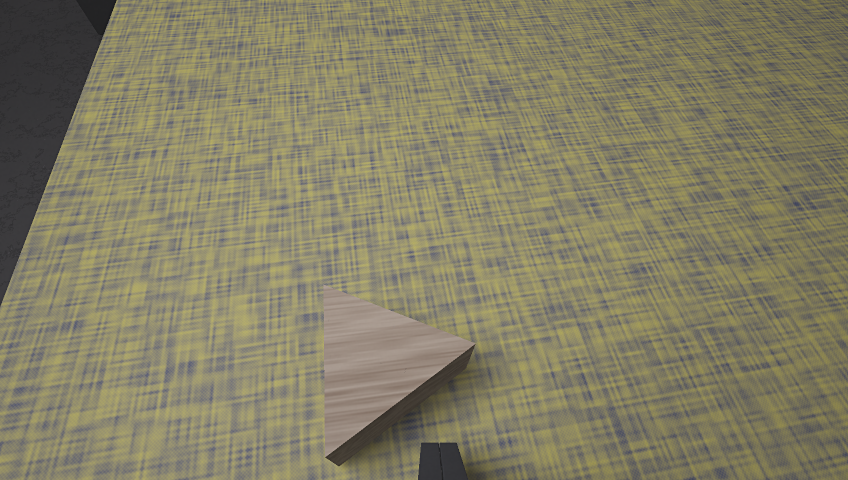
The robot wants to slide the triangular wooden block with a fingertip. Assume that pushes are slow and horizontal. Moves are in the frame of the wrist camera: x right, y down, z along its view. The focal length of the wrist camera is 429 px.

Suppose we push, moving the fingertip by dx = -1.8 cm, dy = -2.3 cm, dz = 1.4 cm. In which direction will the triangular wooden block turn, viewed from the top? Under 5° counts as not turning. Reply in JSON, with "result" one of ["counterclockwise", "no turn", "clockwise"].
{"result": "no turn"}
